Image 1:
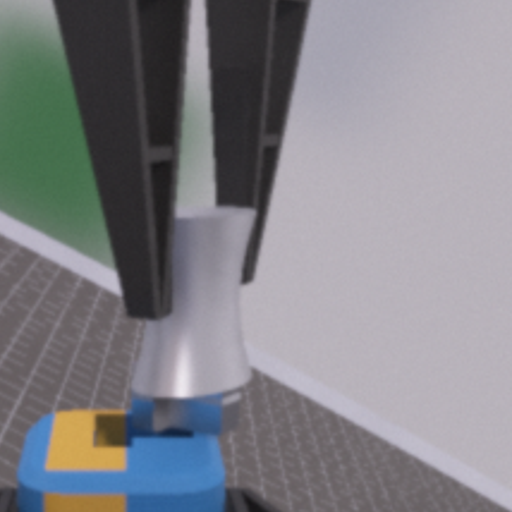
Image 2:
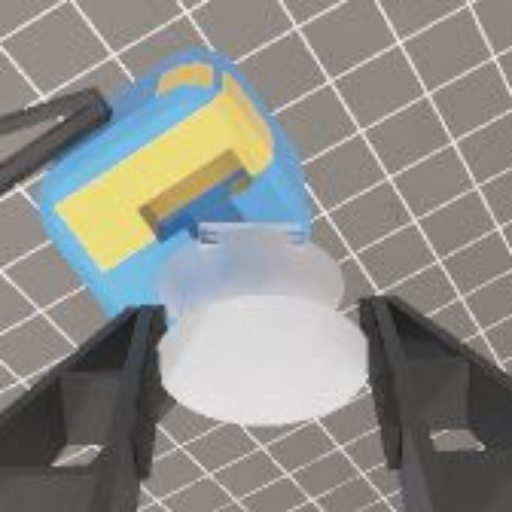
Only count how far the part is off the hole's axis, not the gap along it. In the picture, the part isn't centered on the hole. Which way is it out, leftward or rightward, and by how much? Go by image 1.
Rightward, 7.6 mm
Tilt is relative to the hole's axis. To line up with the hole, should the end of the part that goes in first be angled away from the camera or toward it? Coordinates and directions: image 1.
away
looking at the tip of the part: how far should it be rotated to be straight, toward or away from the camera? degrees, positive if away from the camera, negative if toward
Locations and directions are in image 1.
+4°
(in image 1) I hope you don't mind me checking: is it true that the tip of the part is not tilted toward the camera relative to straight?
No
